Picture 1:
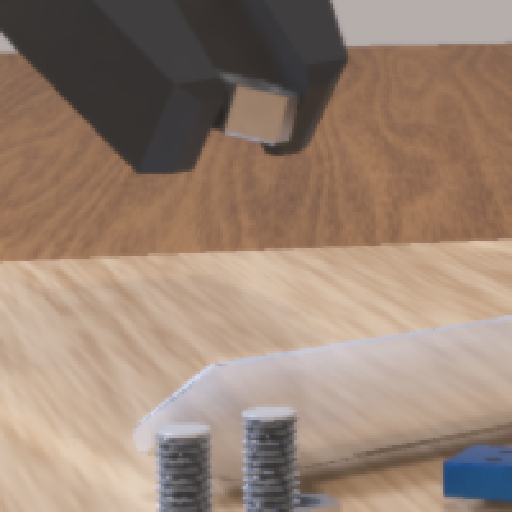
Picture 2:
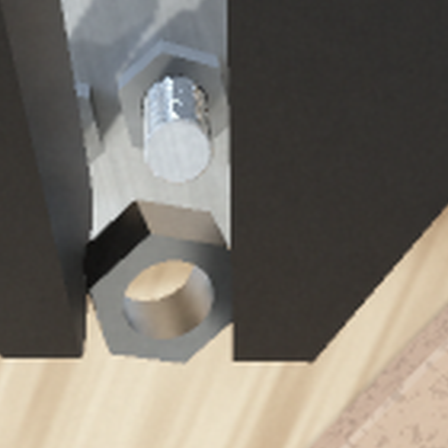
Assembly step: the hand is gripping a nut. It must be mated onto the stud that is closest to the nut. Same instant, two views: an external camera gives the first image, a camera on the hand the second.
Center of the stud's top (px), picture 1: [269, 411]
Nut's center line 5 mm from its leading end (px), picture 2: [167, 299]
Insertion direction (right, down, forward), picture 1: [0.02, 1.00, 0.03]
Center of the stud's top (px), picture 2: [178, 152]
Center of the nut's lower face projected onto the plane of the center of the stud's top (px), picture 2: [148, 142]
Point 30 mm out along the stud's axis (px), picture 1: [263, 121]
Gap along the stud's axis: 29 mm
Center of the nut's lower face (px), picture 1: [238, 130]
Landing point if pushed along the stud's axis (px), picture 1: [244, 412]
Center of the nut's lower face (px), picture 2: [151, 262]
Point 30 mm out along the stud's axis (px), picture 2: [188, 278]
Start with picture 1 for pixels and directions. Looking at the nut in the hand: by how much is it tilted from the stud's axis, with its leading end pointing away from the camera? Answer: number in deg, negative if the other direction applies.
2
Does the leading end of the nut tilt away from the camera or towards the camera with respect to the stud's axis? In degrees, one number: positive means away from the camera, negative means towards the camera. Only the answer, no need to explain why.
2
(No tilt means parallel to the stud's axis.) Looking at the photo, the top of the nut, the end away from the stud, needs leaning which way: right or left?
left
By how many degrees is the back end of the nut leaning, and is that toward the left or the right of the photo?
16°, toward the right.
